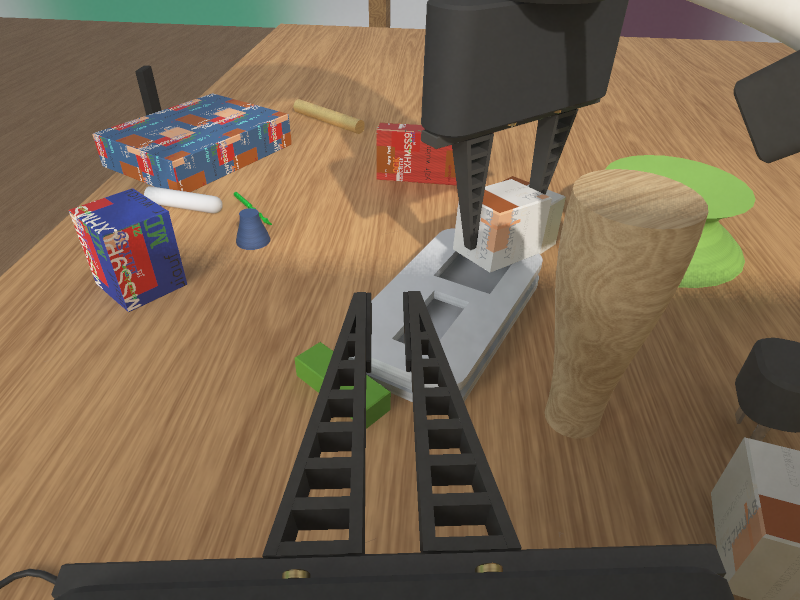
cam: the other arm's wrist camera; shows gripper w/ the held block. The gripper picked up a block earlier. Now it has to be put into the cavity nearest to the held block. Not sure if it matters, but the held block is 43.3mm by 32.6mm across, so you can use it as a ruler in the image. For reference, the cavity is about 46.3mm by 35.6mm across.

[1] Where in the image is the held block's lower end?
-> (496, 252)

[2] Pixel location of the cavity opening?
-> (477, 265)

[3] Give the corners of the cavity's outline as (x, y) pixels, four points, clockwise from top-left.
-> (465, 240), (518, 255), (489, 294), (433, 275)

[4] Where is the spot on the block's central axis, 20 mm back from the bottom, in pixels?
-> (501, 223)

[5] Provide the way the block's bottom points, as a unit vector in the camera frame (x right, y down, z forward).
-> [-0.05, 0.82, 0.56]

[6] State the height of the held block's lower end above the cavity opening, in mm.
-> 1.7

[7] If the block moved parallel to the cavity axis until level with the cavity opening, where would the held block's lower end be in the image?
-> (496, 254)

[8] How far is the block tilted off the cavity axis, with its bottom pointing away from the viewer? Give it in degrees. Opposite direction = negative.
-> -3

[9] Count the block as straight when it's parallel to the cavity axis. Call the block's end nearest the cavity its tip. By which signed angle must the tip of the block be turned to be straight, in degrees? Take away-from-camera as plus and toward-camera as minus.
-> +3°

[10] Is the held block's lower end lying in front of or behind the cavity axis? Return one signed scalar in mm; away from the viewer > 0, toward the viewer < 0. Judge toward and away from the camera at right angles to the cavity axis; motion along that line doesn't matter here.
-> +14.5

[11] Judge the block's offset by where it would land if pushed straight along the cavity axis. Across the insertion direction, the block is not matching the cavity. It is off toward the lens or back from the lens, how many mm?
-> Back from the lens, 14.5 mm.

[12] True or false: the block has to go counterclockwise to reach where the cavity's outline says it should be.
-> True.

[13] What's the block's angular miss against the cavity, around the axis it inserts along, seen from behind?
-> 24 degrees clockwise

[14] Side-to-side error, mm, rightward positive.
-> 10.6 mm
